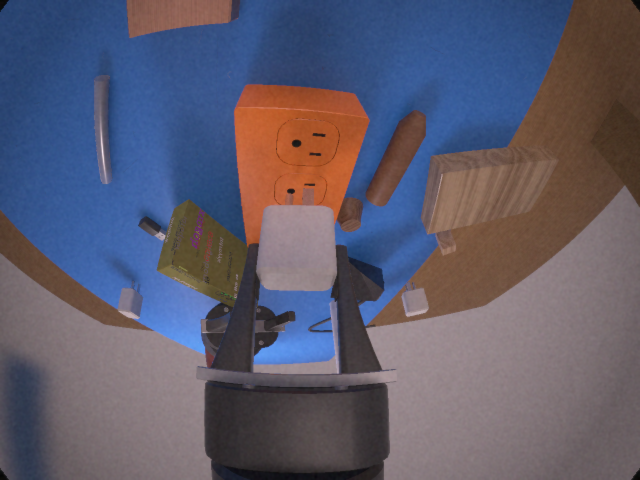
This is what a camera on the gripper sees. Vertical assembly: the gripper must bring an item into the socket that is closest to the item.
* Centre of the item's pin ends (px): (299, 195)
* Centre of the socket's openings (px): (300, 191)
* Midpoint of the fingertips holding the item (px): (297, 247)
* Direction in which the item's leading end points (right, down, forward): [-0.02, -0.86, 0.51]
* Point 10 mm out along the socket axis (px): (301, 203)
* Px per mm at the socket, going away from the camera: 1.1
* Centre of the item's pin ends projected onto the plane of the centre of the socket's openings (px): (298, 187)
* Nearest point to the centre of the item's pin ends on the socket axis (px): (300, 200)

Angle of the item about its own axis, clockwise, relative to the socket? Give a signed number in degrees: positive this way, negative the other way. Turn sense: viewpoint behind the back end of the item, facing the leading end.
-6

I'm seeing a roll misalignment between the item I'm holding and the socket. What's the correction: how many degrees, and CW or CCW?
6° CW

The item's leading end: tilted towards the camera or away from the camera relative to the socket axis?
Towards

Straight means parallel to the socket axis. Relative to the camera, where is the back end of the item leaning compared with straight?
Away from the camera

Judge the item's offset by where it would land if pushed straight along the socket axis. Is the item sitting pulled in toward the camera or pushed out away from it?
Pulled in toward the camera, 4 mm.

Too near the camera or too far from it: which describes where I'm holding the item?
Too near the camera.

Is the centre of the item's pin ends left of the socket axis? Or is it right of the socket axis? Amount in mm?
Left, 1 mm

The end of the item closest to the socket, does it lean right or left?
It leans right.

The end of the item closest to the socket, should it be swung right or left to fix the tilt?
It should be swung left.
